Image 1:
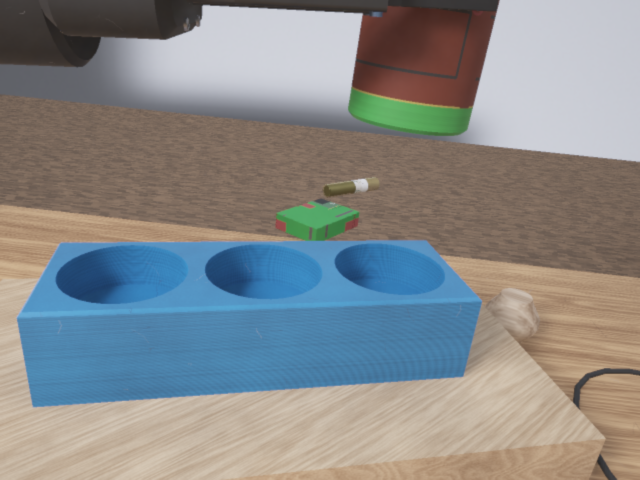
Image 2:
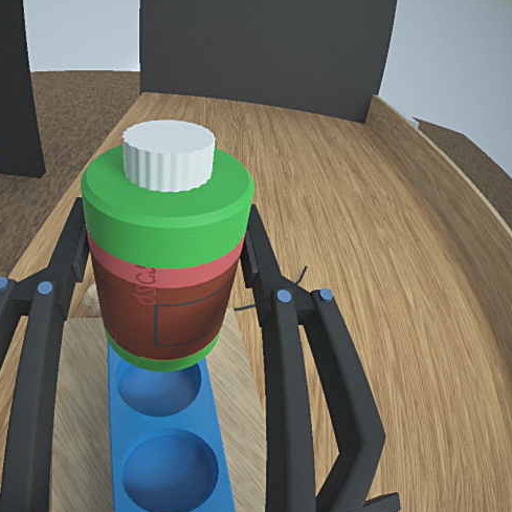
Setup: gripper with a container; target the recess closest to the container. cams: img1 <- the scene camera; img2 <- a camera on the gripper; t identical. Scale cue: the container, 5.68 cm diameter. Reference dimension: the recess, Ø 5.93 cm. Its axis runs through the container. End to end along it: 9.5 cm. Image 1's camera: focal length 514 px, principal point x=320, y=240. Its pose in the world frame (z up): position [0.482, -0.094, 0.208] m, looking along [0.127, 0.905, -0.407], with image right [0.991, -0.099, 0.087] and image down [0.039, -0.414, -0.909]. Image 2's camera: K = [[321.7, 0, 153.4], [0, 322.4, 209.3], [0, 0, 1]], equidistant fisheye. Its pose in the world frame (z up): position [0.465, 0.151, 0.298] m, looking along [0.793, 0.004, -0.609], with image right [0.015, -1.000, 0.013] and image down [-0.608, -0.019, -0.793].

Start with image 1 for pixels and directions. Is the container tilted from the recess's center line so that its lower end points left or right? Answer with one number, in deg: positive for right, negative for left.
-3
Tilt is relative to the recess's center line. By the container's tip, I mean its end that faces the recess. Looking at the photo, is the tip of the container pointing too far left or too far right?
It's pointing too far left.
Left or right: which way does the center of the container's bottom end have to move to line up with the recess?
Right
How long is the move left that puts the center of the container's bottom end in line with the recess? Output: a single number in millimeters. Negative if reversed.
-3.0
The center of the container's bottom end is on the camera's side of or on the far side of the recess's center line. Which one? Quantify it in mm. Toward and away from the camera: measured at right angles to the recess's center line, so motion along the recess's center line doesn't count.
Camera's side, 0.9 mm
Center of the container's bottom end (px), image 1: x=406, y=122
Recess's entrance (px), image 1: x=389, y=266
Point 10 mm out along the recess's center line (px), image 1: x=392, y=249
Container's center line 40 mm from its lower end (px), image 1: x=424, y=32
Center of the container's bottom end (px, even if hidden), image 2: x=162, y=322
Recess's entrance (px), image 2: x=158, y=377
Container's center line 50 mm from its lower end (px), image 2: x=165, y=246
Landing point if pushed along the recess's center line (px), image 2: x=158, y=381
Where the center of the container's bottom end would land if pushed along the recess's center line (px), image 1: x=383, y=266
